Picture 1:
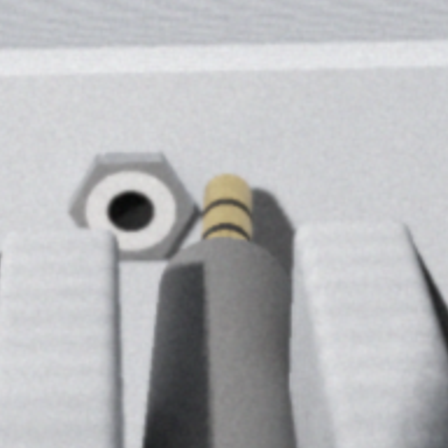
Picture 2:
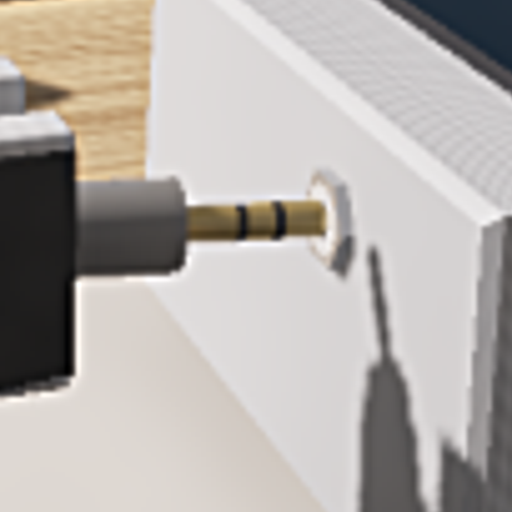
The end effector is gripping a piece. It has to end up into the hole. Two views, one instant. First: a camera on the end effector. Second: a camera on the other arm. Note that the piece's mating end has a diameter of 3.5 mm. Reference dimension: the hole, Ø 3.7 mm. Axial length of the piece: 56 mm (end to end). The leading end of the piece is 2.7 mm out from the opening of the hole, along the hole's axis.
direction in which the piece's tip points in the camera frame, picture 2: [0.95, 0.02, 0.31]
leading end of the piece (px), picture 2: (324, 217)
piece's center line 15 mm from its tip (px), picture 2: (166, 225)
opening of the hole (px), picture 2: (321, 219)
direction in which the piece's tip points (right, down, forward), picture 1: [0.05, -0.46, 0.89]
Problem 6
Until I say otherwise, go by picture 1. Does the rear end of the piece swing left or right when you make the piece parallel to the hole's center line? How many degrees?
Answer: right, 4°
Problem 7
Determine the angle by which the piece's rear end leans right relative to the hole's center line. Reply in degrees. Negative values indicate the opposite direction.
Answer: -4
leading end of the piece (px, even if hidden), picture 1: (227, 191)
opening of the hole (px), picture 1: (130, 211)
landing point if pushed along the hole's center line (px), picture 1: (225, 173)
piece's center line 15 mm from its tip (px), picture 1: (224, 302)
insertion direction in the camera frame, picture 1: [-0.02, -0.46, 0.89]
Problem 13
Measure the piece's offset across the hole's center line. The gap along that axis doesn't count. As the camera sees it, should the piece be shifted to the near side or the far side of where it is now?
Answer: the far side
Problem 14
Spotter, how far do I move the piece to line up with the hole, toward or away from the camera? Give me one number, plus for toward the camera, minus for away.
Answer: -2.7 mm
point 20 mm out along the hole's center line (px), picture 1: (131, 367)
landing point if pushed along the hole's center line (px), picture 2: (351, 215)
